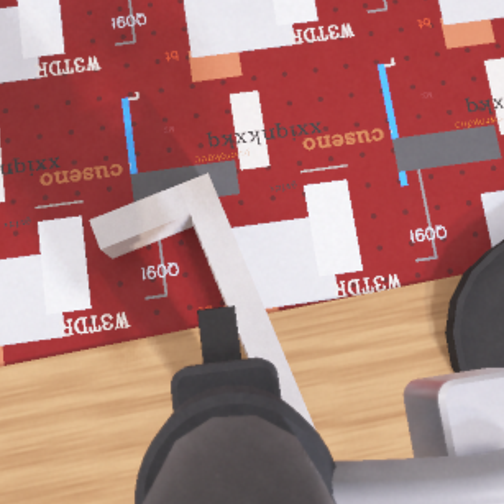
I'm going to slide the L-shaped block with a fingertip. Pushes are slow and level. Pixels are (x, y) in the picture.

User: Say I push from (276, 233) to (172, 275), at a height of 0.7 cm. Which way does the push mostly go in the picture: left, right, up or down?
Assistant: left

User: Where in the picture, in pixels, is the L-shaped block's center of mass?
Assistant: (217, 284)

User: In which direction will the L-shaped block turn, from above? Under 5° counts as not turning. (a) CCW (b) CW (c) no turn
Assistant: a
